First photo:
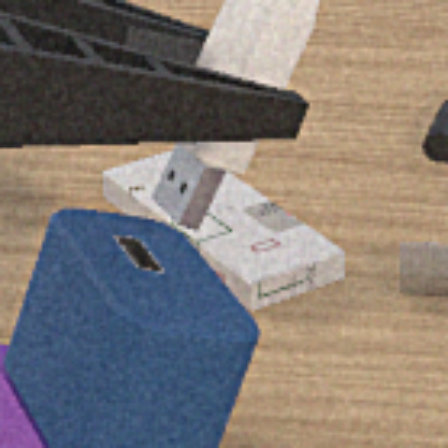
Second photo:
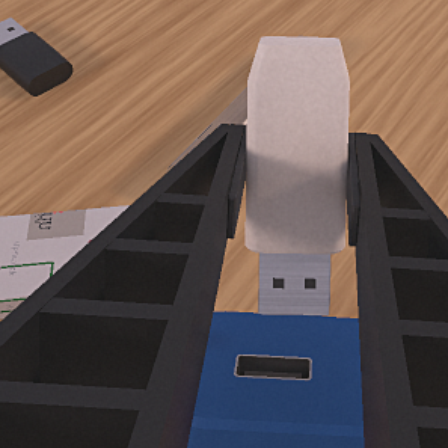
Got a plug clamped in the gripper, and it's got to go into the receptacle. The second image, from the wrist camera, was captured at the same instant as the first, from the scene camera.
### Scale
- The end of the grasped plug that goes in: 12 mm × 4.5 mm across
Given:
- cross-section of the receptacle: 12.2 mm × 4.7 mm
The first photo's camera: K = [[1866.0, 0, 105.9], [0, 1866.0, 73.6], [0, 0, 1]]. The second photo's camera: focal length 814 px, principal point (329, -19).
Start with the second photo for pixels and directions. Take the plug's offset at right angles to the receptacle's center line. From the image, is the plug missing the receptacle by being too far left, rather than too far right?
No
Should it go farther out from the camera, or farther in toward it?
Farther in toward the camera, 2.6 mm.
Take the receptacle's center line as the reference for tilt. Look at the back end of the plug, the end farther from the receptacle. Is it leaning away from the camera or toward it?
Away
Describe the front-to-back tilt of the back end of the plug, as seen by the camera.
Leaning away from the camera
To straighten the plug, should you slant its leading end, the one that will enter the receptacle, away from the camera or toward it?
away
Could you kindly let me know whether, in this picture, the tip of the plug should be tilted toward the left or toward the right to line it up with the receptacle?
The tip should be tilted toward the left.
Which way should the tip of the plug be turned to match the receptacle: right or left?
Left
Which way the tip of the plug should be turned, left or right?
It should be turned to the left.
